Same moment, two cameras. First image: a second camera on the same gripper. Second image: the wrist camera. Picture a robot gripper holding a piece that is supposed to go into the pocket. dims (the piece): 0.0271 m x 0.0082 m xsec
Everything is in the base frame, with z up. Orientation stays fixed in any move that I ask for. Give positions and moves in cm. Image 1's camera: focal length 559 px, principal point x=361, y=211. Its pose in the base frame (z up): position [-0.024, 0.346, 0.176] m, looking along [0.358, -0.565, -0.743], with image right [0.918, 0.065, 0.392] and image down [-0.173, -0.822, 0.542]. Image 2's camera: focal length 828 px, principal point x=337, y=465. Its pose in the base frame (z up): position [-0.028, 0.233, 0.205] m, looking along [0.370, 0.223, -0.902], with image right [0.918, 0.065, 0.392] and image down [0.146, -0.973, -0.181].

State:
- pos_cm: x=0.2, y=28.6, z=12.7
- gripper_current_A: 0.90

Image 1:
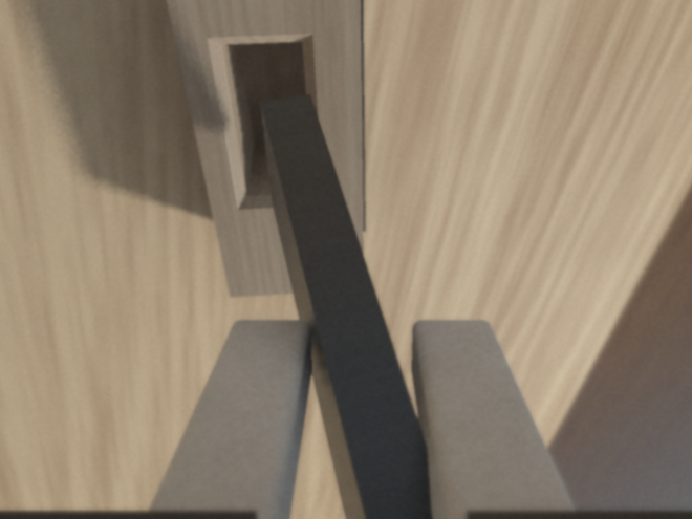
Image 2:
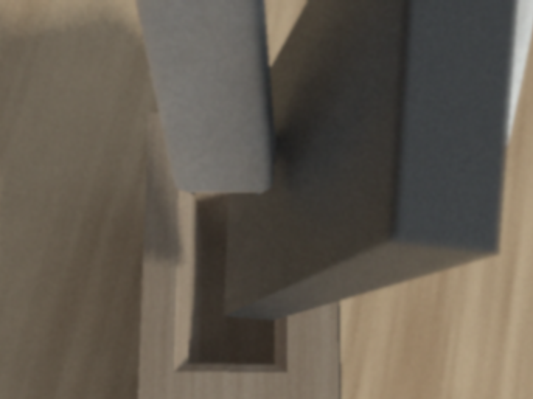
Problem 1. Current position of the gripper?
x=0.2, y=28.6, z=12.7

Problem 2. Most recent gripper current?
0.90 A
